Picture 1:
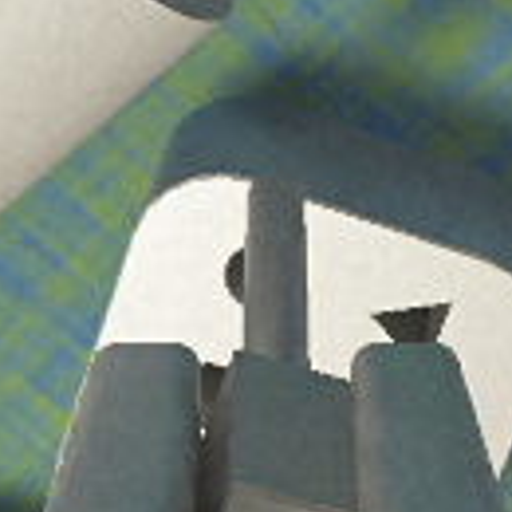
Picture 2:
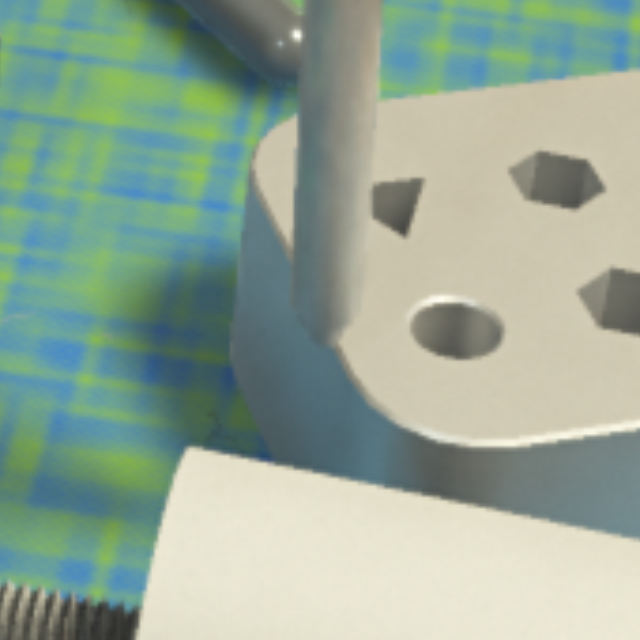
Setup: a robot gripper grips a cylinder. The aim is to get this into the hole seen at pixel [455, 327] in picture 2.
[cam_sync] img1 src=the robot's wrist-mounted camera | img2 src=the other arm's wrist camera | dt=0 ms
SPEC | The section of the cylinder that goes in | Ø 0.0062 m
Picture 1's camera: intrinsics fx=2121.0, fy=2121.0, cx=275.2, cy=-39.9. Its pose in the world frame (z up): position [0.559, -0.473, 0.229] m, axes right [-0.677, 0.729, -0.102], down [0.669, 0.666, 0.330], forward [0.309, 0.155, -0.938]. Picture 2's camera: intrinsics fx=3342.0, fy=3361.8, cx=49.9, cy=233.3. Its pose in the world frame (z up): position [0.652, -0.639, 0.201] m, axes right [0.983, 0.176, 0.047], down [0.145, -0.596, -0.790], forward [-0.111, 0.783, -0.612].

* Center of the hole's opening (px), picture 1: (261, 277)
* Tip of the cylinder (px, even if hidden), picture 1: (275, 182)
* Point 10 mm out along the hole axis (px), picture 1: (250, 322)
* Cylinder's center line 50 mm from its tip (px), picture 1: (275, 443)
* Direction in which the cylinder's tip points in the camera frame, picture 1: [0.00, -0.34, 0.94]
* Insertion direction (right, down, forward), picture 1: [0.10, -0.33, 0.94]
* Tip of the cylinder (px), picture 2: (325, 339)
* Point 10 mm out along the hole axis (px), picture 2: (470, 233)
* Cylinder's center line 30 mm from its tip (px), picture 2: (342, 21)
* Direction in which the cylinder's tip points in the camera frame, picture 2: [0.00, 0.84, 0.54]
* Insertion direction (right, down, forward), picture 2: [-0.05, 0.79, 0.61]
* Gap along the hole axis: 2 mm
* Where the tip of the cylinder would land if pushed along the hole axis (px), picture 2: (322, 362)
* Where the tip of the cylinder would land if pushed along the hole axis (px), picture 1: (278, 172)
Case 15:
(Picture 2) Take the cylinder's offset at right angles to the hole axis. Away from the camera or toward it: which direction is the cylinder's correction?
Away from the camera.
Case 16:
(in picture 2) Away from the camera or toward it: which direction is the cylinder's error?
Toward the camera.
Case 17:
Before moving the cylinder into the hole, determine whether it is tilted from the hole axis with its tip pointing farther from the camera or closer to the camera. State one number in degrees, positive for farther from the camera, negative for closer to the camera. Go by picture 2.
-4.7
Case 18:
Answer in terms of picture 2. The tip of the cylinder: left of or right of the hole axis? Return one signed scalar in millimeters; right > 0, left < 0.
-11
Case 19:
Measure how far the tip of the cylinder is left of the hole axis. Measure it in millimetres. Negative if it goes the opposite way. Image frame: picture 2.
11
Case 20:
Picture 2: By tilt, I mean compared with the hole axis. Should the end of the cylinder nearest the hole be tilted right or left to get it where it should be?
left
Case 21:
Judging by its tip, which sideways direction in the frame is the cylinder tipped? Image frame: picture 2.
Right
